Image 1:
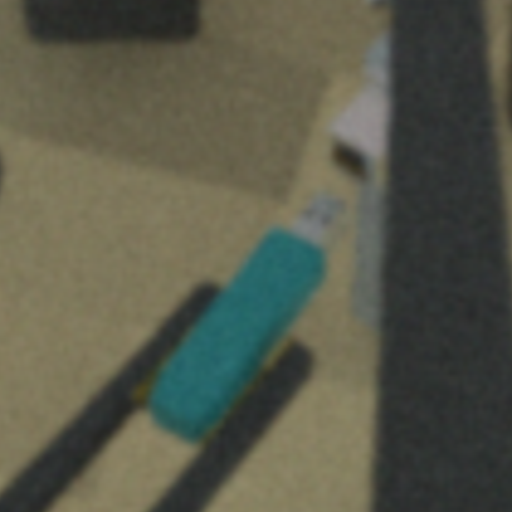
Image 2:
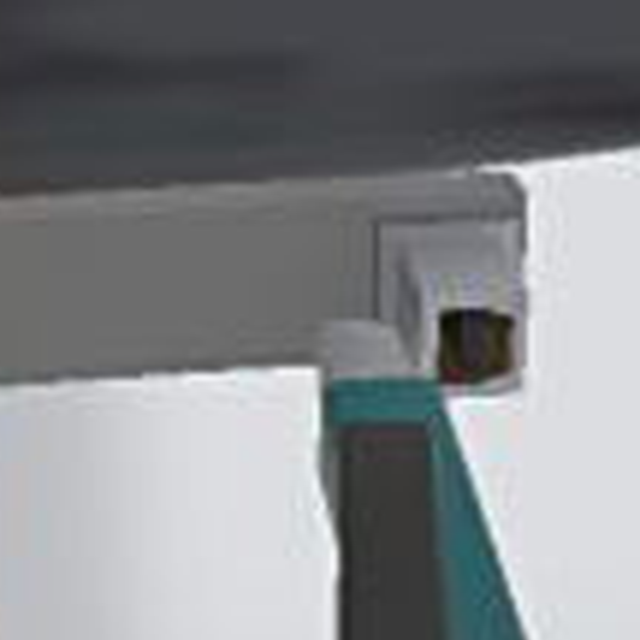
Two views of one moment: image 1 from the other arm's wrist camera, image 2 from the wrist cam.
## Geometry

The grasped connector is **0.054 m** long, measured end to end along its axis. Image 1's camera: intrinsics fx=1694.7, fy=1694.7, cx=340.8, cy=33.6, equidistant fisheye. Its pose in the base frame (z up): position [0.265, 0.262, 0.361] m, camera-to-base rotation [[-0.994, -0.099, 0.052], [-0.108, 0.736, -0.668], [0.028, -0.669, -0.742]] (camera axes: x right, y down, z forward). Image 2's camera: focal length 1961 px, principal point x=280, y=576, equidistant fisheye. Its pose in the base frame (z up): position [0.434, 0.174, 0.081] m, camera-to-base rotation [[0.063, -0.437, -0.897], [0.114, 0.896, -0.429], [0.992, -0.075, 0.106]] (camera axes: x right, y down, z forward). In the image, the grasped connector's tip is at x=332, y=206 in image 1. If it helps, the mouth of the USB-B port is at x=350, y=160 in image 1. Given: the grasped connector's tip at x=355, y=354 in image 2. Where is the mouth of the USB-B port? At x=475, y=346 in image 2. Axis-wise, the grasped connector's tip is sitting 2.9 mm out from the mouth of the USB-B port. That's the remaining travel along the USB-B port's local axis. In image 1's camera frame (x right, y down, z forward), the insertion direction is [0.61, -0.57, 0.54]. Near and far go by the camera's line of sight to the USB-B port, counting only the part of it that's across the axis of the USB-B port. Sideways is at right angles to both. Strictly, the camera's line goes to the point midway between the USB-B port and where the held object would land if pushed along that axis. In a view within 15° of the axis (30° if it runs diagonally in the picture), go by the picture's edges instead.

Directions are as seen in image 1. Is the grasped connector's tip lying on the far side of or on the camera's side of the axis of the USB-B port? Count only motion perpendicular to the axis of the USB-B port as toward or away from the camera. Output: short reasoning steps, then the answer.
Image 1: tip at x=332, y=206, USB-B port at x=350, y=160
Image 2: tip at x=355, y=354, USB-B port at x=475, y=346
Let g be the gap along the axis, d the offset away from image 1's camera, and s the offset to the right in image 1
s ≈ 3.6 mm
In image 1 it looks 8.3 mm out along the axis: 0.87 g + 0.5 d = 8.3
In image 2 it looks -4.3 mm out along the axis: 0.48 g - 0.67 d + 0.57 s = -4.3
Solving: g = 2.9 mm, d = 11.6 mm
So: Far side
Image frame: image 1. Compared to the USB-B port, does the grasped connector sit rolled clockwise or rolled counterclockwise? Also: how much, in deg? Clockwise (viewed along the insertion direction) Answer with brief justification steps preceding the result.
Across its tip, its midline runs from x=314, y=197 to x=351, y=216
Matched to the USB-B port, that would run from x=314, y=197 to x=351, y=216
So it's rolled about 0°
So: 0°
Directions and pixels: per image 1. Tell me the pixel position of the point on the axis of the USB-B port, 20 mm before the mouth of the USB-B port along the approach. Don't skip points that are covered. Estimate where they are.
x=280, y=231
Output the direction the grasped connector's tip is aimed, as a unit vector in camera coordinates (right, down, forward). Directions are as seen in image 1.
[0.50, -0.63, 0.59]
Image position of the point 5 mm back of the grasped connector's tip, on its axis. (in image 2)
x=364, y=383
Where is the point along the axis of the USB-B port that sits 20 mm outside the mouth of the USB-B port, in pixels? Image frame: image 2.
x=524, y=445
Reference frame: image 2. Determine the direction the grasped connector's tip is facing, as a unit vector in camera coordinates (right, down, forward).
[-0.13, -0.64, 0.76]
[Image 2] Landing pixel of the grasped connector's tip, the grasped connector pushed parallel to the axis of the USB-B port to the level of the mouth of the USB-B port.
x=350, y=340
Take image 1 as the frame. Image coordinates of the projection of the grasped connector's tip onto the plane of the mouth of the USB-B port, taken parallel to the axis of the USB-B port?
x=342, y=197
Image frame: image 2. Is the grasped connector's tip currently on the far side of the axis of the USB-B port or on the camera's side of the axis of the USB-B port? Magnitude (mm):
5.9 mm to the camera's side
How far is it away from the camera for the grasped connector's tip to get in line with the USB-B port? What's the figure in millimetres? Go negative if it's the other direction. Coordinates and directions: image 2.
5.9
